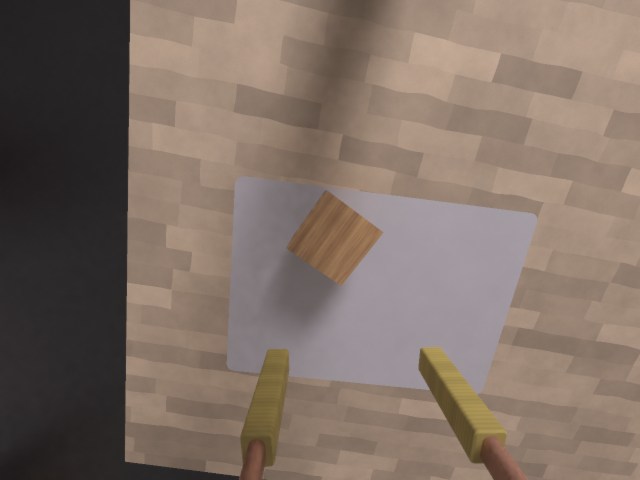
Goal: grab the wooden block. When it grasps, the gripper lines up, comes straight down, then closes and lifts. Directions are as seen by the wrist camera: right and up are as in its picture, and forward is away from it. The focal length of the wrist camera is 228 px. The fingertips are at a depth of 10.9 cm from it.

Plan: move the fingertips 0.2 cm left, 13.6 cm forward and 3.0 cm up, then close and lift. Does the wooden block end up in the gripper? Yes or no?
No
